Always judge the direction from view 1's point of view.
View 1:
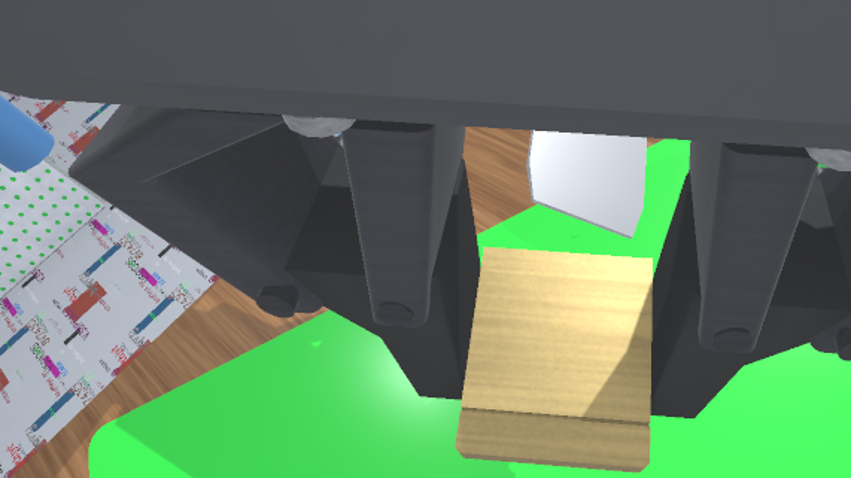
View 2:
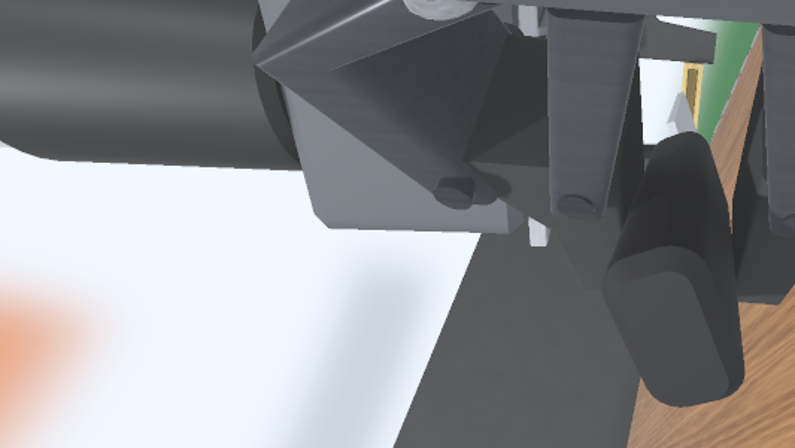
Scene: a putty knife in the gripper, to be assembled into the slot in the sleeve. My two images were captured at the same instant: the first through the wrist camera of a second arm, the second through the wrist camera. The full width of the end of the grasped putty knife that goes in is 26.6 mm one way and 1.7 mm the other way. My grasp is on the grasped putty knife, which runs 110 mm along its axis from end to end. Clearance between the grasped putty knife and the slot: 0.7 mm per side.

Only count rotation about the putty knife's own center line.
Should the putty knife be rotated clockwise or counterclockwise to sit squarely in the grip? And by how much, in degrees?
counterclockwise, 23 deg
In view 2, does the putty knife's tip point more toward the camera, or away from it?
away
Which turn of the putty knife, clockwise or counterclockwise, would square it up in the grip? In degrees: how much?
counterclockwise, 23 deg
